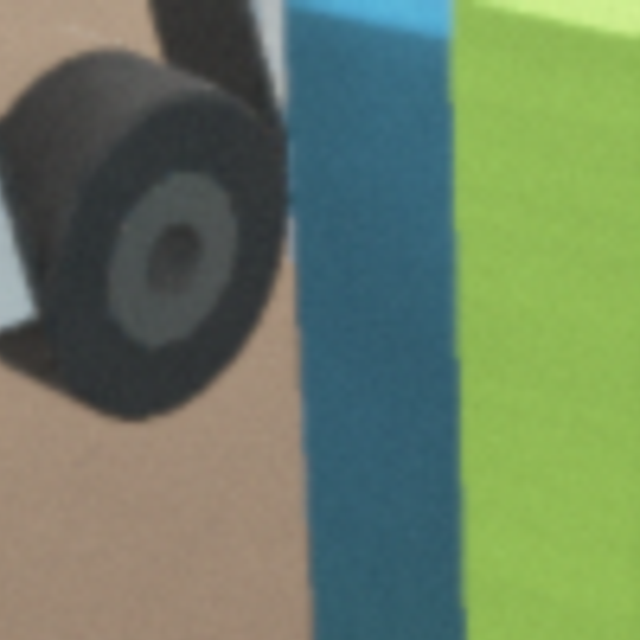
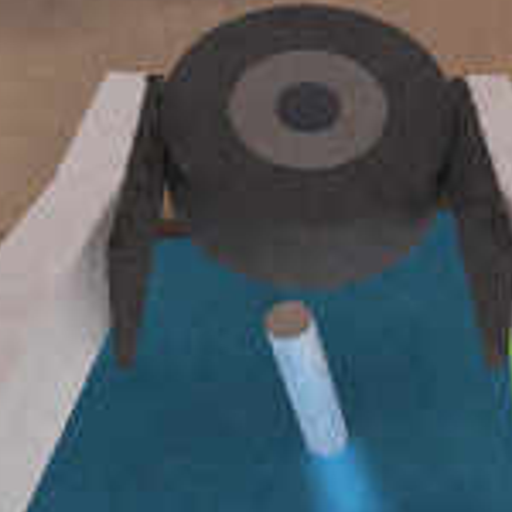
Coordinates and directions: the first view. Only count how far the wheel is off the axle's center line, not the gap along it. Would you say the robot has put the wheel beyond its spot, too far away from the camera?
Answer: Yes
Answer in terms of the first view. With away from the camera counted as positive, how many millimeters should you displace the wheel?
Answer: -7.2 mm
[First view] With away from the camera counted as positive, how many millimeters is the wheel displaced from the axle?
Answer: 7.2 mm
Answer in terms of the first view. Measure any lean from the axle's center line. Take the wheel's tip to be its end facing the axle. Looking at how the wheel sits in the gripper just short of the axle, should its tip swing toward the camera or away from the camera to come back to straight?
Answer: Its tip should swing 8° away from the camera.
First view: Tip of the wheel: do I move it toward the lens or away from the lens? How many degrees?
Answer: Away from the lens, 8°
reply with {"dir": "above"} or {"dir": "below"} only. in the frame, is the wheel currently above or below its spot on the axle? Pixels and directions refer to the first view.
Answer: {"dir": "above"}
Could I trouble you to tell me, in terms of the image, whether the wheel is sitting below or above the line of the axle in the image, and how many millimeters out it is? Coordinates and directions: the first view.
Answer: Above, 3.5 mm
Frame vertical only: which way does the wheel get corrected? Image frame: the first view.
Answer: Toward the bottom
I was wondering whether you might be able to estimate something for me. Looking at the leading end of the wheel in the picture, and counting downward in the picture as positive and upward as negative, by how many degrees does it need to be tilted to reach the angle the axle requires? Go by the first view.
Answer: -9°
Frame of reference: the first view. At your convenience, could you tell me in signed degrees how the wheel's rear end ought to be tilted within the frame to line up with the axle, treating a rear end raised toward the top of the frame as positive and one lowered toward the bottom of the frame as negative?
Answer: -9°
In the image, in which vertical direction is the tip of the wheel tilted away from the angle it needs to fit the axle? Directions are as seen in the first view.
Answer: Down
